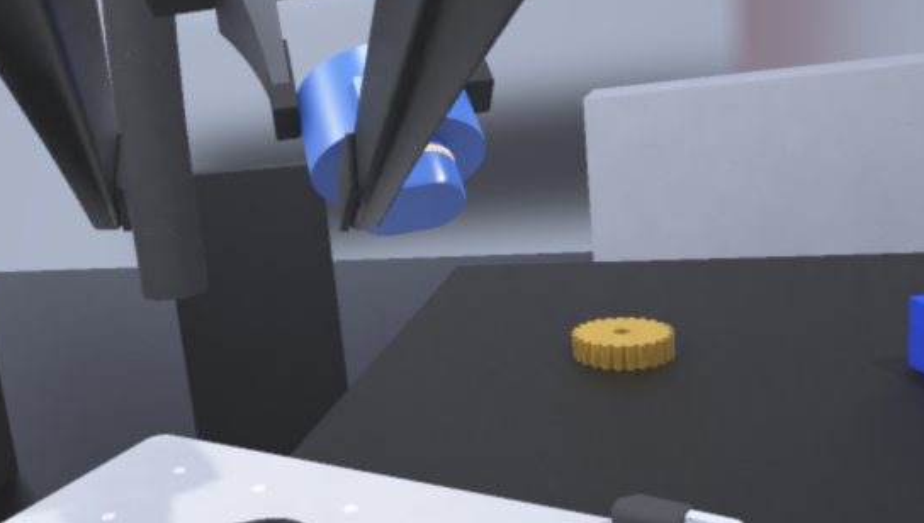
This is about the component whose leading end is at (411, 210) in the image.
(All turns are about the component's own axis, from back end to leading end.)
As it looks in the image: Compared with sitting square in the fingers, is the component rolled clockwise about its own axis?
No
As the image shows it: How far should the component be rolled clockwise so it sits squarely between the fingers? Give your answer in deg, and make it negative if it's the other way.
4
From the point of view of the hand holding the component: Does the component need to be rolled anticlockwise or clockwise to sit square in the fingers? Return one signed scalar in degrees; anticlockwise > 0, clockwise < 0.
4
